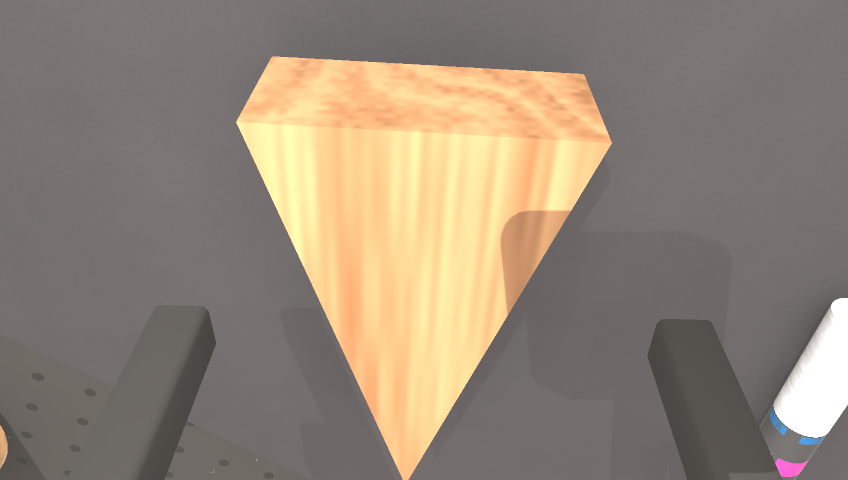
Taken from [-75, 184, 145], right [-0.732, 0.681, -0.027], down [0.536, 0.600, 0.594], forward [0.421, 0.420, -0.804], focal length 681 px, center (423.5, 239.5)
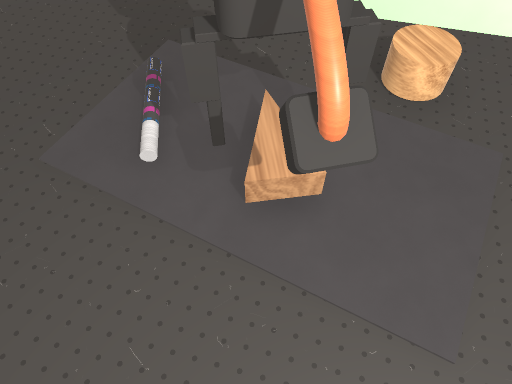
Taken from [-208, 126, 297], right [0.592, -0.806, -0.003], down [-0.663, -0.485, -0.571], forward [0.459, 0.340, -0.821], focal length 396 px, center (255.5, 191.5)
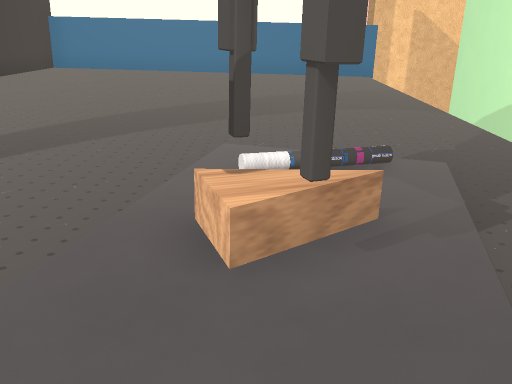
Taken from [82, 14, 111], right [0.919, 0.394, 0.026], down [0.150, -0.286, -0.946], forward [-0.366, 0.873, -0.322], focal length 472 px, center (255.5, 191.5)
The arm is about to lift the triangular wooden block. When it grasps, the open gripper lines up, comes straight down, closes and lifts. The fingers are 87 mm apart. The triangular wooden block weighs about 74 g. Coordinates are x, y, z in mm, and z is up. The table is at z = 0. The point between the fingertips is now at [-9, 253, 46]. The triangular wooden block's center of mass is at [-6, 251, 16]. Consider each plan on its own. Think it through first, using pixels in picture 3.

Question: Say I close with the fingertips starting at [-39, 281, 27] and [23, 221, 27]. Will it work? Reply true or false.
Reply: Open fingertips: [243, 168] and [308, 215]
Their height above the table: 27 mm
Way in: clear.
The fingers overlap it by 5 mm from their tips.
Width at the pads: 49 mm
Once gripped, the pads press on it about 15° from head-on.
Weight: about 74 g
Center of mass: [272, 206], 1 mm horizontally from the middle of where it's gripped
The pads can hold that.
Answer: true

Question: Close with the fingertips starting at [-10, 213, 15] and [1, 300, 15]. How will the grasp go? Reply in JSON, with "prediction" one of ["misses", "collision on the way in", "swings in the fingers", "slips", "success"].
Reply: Open fingertips: [238, 230] and [310, 186]
Their height above the table: 15 mm
Way in: a finger hits the triangular wooden block at [230, 198].
Answer: {"prediction": "collision on the way in"}

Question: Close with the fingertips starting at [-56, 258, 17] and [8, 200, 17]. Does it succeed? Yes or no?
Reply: Open fingertips: [201, 188] and [262, 243]
Their height above the table: 17 mm
Way in: clear.
The fingers overlap it by 15 mm from their tips.
Width at the pads: 66 mm
Once gripped, the pads press on it about 15° from head-on.
Weight: about 74 g
Center of mass: [272, 206], 29 mm horizontally from the middle of where it's gripped
The pads can hold that.
Answer: Yes

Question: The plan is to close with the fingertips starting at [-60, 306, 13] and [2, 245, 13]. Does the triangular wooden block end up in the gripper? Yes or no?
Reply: Open fingertips: [230, 175] and [283, 218]
Their height above the table: 13 mm
Way in: a finger hits the triangular wooden block at [278, 188].
Answer: No
